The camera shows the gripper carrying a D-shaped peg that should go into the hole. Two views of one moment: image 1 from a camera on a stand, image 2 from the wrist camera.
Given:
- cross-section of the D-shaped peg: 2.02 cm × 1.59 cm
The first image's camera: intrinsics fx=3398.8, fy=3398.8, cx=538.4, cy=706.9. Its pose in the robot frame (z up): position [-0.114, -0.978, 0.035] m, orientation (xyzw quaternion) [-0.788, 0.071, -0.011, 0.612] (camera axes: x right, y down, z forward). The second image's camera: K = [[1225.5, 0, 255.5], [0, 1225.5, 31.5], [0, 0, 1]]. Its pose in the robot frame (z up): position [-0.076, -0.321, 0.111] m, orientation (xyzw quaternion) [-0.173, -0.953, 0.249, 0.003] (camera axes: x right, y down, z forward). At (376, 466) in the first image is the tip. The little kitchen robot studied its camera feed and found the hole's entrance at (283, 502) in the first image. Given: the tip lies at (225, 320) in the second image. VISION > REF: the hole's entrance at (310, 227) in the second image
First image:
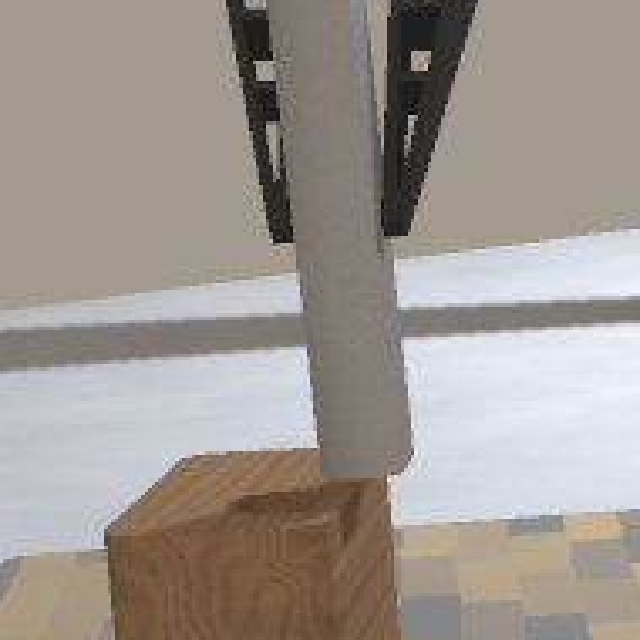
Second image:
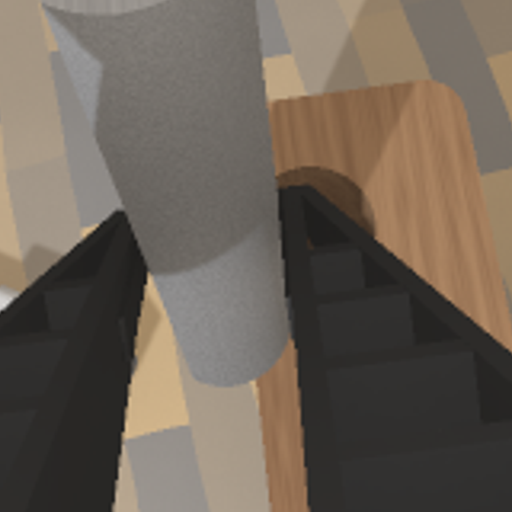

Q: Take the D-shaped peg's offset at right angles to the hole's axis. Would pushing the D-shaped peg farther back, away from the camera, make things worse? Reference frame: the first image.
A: Yes
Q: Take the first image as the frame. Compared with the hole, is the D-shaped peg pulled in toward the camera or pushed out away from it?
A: Pushed out
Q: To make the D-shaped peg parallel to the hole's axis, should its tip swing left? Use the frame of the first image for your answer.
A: yes
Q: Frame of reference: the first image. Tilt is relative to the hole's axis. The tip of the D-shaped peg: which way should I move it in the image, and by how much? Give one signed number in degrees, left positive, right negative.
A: 1.6°
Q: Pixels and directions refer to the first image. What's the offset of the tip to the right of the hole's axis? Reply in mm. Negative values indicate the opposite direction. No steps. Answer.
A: 17.0
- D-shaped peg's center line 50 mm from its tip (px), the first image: (345, 188)
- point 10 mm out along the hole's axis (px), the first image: (278, 446)
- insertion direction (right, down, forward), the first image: [0.07, 0.97, 0.25]
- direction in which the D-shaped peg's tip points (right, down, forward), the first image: [0.09, 0.96, 0.27]
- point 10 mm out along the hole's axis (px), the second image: (307, 205)
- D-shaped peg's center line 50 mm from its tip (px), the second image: (191, 195)
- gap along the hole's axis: 3.0 mm
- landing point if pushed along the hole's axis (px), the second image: (227, 325)
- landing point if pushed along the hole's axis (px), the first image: (377, 482)
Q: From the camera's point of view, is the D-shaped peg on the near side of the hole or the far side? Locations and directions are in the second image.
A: The near side.
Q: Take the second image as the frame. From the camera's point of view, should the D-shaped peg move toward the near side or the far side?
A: Toward the far side.
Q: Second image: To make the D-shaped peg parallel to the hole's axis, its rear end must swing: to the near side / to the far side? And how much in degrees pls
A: near side, 1.3°
